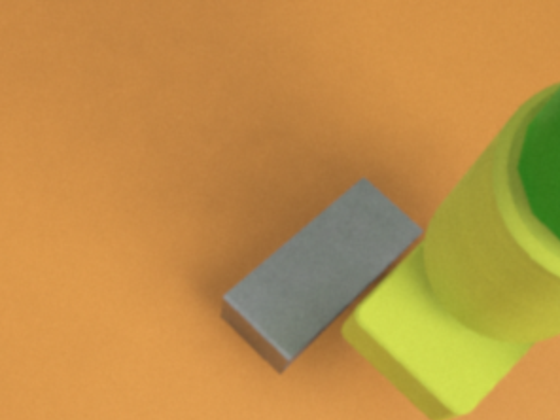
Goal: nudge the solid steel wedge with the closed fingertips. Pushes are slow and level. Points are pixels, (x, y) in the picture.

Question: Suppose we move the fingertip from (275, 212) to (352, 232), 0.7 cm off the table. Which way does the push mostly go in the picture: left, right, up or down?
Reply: right

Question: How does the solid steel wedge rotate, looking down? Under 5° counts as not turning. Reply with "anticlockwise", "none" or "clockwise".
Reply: clockwise
